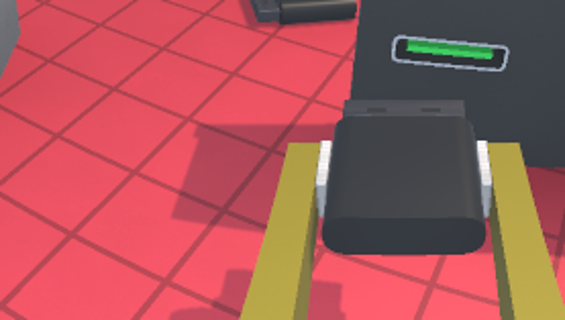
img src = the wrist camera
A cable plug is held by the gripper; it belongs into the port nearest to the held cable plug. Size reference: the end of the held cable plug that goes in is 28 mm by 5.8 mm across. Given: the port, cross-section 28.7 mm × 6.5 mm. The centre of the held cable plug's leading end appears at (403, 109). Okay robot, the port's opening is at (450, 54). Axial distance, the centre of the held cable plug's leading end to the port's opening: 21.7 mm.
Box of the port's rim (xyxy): [394, 37, 506, 69]
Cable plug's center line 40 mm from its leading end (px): (403, 231)
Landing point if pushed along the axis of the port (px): (403, 59)

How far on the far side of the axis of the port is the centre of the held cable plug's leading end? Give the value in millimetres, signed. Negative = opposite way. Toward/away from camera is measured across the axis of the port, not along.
0.9

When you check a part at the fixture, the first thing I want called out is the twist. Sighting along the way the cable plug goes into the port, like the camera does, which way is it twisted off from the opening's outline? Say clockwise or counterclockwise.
counterclockwise

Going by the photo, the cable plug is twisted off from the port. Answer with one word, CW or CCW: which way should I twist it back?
CW

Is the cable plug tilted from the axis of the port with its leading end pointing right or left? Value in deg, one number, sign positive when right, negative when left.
0
